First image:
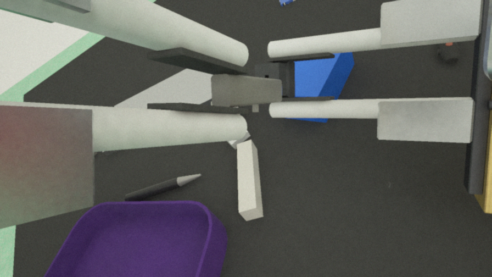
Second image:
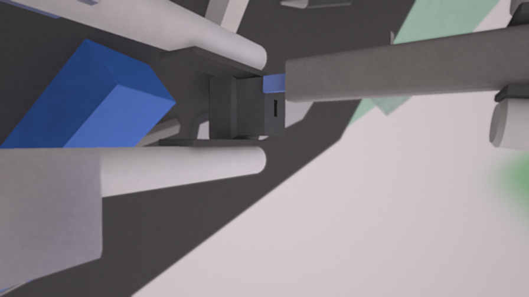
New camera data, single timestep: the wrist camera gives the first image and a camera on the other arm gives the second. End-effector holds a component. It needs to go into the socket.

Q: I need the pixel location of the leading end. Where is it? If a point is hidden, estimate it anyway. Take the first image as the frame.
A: [280, 90]

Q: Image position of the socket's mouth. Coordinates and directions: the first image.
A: [266, 80]

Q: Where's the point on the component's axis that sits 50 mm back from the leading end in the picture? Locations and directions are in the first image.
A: [247, 91]

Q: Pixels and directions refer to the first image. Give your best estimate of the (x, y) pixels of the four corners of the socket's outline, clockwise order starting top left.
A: [264, 75], [268, 74], [268, 84], [265, 85]

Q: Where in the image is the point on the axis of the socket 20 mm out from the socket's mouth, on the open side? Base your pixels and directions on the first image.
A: [251, 79]

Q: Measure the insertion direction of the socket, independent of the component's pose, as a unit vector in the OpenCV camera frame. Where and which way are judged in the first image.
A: [0.51, -0.15, 0.85]

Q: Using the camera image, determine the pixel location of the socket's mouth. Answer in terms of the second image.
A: [275, 108]

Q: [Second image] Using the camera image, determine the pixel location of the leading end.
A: [264, 84]

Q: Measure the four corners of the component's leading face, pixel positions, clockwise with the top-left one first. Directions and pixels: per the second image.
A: [263, 76], [266, 77], [266, 93], [262, 92]

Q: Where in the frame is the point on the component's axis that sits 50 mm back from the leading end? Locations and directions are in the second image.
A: [430, 67]

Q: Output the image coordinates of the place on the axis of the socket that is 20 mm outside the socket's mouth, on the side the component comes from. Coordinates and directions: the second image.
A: [328, 105]

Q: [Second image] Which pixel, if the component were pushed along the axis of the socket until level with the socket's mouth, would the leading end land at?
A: [262, 84]

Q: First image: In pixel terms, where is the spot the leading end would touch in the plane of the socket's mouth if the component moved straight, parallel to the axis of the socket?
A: [281, 90]

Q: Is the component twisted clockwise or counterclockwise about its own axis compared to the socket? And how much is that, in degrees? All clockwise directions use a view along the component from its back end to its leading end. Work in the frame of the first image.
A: Unclear from this view: somewhere between 19.0° clockwise and 11.0° counterclockwise. I'd look again from closer, or from another side.

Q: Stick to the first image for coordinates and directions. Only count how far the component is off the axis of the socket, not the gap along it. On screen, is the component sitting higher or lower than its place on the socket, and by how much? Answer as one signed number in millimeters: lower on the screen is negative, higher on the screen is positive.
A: -6.6 mm

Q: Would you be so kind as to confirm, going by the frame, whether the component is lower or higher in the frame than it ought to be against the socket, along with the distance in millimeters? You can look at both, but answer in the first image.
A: Lower, 6.6 mm

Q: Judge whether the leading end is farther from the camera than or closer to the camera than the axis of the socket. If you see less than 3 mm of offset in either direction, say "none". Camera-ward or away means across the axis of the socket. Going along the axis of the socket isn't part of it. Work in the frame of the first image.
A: Closer

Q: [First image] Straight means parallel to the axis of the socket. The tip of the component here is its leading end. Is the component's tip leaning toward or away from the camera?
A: It's leaning away from the camera.

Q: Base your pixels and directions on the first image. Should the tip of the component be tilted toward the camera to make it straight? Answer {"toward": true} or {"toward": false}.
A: {"toward": true}

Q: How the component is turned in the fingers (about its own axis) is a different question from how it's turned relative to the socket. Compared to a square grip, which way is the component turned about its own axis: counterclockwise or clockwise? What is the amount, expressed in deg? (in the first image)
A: Hard to tell from this view: probably between 17.0° clockwise and 13.0° counterclockwise. A closer look or another angle would help.

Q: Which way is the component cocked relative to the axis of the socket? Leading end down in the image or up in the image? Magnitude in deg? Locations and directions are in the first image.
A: Down, 0.9°

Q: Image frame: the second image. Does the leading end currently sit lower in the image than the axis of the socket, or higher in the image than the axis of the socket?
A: Higher

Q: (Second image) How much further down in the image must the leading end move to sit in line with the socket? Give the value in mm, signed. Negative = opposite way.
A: +8.4
